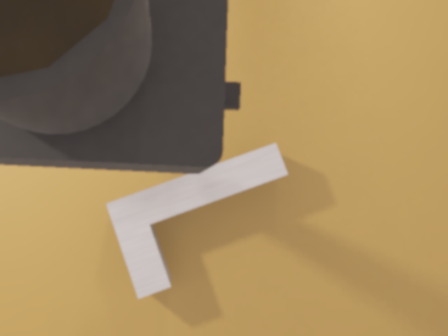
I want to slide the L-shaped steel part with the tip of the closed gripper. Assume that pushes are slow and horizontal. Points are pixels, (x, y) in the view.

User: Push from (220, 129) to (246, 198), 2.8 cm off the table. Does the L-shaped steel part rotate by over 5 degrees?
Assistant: Yes
